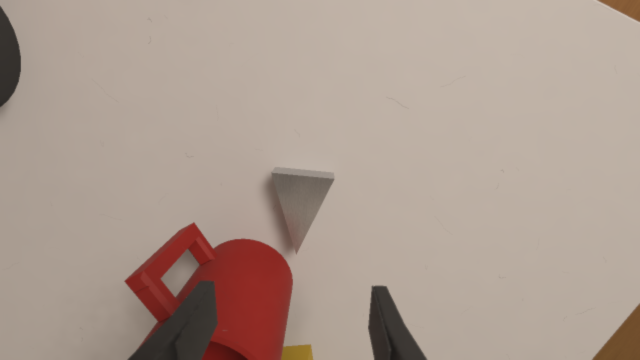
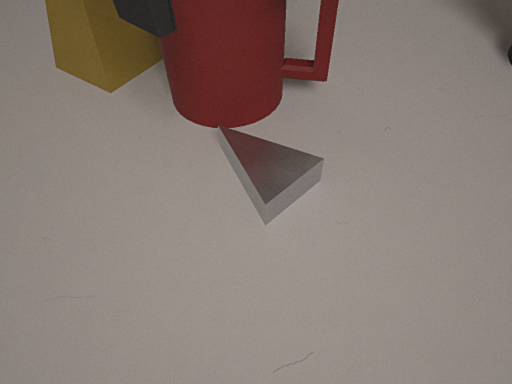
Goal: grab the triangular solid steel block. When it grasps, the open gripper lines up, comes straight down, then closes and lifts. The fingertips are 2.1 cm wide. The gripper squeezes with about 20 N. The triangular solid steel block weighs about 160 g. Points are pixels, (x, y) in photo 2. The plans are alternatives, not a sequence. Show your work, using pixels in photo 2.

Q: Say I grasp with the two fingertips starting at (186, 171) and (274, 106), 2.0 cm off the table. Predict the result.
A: Way in: clear.
Between the pads: nothing. They close 0.3 cm short of it.
Answer: The fingers miss it, and close on air.

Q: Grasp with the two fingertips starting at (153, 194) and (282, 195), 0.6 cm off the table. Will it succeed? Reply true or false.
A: Way in: a finger hits the triangular solid steel block at (285, 189).
Answer: false

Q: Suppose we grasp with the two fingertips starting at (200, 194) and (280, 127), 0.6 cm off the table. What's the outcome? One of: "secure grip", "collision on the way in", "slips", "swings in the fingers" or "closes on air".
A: Way in: clear.
The fingers overlap it by 1.0 cm from their tips.
Width at the pads: 2.2 cm
Once gripped, the pads press on it about 20° from head-on.
Weight: about 160 g
Center of mass: (267, 171), 1.6 cm horizontally from the middle of where it's gripped
The pads can hold that.
Answer: secure grip

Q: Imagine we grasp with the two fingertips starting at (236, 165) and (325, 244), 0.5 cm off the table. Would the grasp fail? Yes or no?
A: Way in: a finger hits the triangular solid steel block at (250, 141).
Answer: Yes
